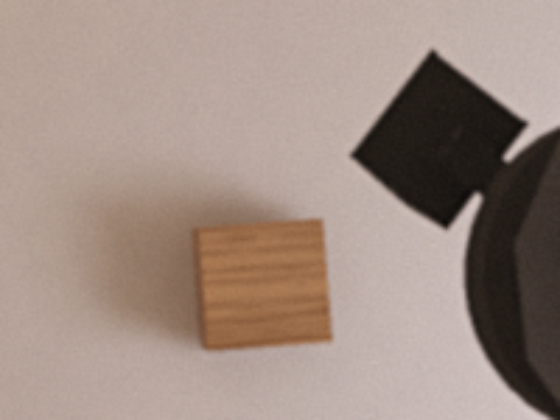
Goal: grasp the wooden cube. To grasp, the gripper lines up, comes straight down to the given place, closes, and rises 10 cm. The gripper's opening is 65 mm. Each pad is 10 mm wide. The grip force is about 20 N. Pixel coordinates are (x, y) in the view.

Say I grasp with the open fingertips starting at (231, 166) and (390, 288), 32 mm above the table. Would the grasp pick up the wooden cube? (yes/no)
no
